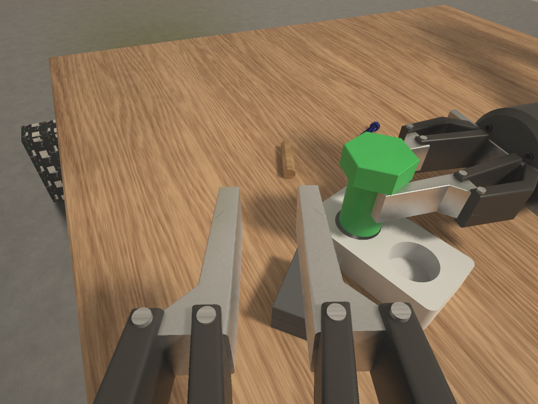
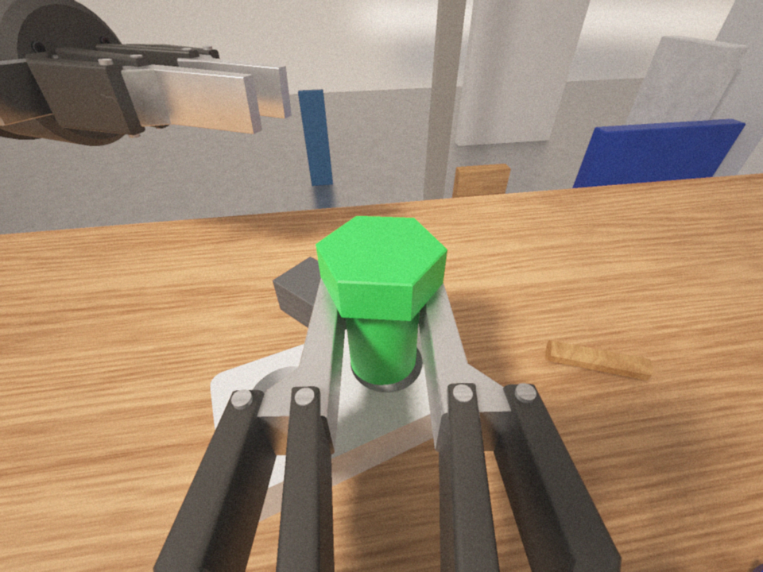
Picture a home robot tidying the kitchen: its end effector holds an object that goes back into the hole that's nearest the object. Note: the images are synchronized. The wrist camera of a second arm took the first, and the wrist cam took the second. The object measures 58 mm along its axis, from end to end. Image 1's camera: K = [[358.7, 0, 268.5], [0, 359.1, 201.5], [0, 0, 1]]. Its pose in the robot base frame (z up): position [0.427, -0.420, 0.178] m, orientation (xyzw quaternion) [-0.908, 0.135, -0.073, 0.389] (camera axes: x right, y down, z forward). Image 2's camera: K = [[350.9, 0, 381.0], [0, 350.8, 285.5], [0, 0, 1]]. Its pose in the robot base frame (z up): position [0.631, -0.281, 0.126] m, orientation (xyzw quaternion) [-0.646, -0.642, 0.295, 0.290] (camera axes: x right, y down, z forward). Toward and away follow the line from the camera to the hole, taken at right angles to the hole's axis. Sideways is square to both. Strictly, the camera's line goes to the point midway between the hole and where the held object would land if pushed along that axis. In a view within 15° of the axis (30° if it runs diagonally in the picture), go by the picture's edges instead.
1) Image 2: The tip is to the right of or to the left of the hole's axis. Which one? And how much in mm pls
1.4 mm left
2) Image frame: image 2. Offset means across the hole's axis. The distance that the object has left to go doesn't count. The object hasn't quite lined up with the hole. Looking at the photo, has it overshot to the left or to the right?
It has overshot to the left.
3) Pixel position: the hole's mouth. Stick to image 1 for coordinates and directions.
(358, 222)
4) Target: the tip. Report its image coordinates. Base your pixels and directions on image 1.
(359, 222)
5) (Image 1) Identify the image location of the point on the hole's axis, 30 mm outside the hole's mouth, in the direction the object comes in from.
(367, 189)
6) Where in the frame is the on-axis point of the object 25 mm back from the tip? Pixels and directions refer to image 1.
(367, 195)
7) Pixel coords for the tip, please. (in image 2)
(382, 358)
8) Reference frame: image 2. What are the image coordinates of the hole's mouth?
(386, 360)
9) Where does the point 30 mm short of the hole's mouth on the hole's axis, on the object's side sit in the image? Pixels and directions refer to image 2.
(386, 311)
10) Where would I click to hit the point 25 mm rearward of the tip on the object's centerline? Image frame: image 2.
(382, 318)
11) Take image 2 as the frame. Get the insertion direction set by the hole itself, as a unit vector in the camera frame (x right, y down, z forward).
[0.01, 0.75, 0.66]
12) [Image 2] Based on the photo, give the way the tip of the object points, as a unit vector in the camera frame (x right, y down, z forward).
[0.02, 0.75, 0.66]
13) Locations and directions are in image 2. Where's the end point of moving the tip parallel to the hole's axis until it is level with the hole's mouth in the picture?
(382, 360)
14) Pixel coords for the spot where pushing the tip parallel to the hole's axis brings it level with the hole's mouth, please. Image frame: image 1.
(359, 224)
